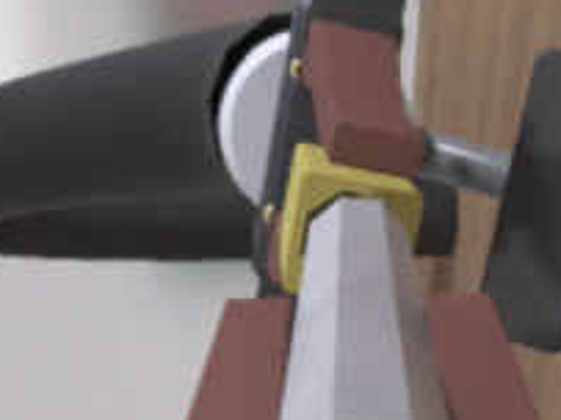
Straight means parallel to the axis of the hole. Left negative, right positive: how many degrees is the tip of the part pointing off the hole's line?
5°
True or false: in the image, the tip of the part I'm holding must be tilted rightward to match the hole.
False
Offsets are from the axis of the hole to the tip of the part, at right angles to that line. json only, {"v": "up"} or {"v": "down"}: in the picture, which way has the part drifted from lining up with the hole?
{"v": "up"}
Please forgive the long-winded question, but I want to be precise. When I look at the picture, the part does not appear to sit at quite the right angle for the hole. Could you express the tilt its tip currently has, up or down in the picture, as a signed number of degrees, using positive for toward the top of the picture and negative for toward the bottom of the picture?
+3°
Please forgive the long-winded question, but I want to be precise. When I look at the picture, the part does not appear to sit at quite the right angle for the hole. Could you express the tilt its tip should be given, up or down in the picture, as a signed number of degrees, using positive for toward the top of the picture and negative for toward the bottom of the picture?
-3°
